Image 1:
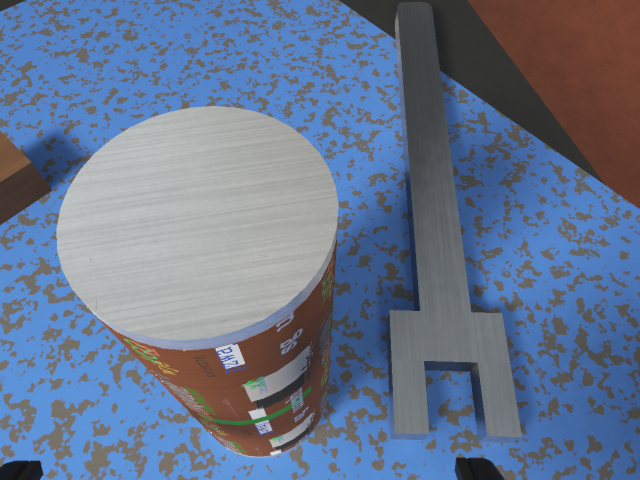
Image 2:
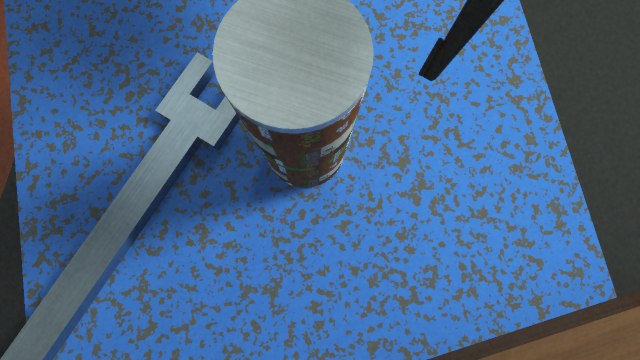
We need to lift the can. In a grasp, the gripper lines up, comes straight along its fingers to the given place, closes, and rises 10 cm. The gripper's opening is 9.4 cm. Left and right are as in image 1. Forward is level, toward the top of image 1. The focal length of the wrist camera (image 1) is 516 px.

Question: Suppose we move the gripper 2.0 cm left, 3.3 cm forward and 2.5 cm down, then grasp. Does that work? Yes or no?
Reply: Yes

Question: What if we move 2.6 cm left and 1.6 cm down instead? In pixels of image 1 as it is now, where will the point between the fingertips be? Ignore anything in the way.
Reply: (153, 473)

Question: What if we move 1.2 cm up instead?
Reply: (242, 457)

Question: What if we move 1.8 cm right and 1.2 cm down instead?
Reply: (327, 471)

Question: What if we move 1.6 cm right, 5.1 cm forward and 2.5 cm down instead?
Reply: (320, 302)

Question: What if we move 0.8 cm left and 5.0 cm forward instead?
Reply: (232, 271)

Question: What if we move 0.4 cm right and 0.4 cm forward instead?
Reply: (268, 446)

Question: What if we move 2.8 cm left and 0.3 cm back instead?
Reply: (125, 477)
